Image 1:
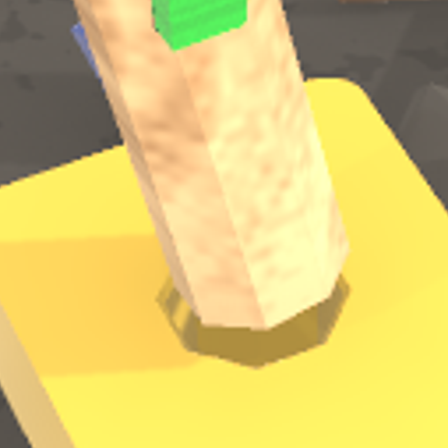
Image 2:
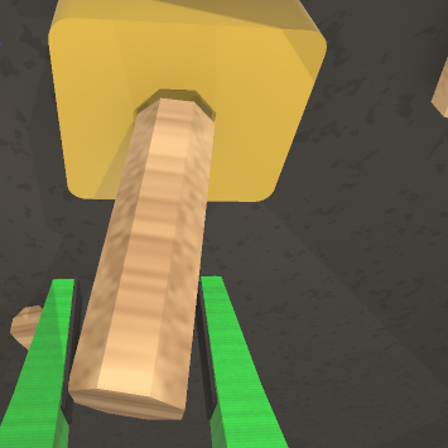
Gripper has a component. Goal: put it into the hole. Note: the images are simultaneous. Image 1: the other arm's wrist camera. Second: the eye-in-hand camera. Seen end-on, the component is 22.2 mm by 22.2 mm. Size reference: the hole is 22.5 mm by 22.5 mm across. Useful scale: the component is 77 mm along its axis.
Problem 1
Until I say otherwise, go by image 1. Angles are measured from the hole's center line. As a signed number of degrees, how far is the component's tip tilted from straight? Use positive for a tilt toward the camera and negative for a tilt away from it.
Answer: +7°

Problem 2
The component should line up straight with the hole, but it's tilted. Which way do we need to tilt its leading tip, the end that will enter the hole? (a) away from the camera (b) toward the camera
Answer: a

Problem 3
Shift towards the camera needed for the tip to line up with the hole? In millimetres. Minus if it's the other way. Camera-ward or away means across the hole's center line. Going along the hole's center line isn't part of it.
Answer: 0.5

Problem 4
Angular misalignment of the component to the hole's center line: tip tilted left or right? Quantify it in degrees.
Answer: right, 11°

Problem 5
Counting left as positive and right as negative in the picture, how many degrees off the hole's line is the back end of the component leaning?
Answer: 11°
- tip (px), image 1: [262, 268]
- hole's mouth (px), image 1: [253, 294]
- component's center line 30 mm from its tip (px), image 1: [205, 90]
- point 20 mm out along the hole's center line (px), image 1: [247, 189]
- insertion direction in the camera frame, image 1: [0.04, 0.61, 0.79]
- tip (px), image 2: [175, 130]
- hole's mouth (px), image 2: [173, 126]
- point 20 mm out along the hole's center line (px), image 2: [178, 169]
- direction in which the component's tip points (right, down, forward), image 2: [0.14, -0.83, 0.55]
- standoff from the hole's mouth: 4.3 mm
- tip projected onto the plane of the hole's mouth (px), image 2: [174, 122]
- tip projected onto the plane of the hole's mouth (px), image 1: [263, 290]
